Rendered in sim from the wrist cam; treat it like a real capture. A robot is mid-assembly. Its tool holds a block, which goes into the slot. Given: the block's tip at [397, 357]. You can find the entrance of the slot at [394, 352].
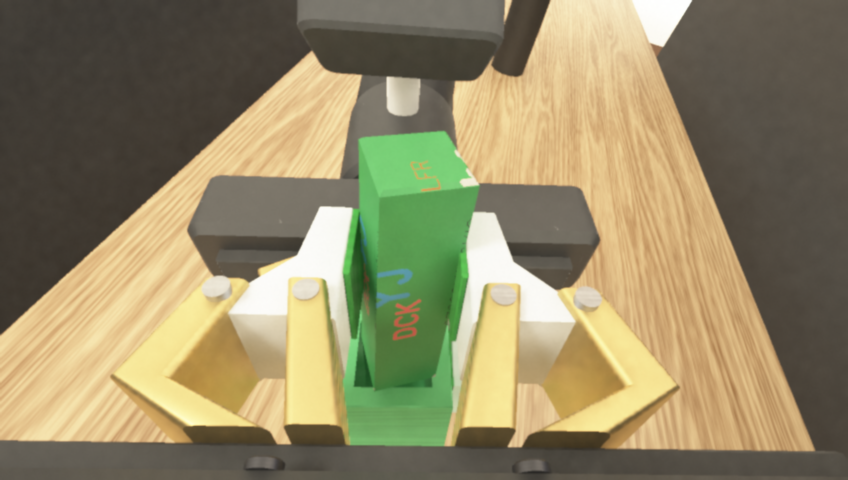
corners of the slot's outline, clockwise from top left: [360, 320], [430, 321], [432, 387], [353, 387]
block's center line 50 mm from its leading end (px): [409, 236]
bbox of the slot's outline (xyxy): [353, 320, 432, 387]
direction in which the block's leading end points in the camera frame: [-0.09, 0.71, 0.70]
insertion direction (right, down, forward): [-0.05, 0.71, 0.71]
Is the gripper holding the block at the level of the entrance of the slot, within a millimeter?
yes
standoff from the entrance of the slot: 1 mm
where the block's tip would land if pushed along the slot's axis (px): [397, 358]
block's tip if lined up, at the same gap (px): [394, 351]
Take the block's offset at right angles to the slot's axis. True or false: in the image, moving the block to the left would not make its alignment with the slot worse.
True
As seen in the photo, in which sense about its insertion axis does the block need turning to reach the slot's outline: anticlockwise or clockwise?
clockwise
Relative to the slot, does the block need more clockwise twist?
Yes.
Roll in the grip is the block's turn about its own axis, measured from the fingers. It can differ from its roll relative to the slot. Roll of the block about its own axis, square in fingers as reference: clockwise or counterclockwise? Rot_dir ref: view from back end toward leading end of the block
counterclockwise
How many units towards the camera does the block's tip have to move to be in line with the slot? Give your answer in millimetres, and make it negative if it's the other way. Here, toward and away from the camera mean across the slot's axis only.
-2
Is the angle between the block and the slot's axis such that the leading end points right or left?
left
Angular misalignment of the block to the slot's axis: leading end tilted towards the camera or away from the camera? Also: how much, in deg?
0 deg
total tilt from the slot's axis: 3 deg
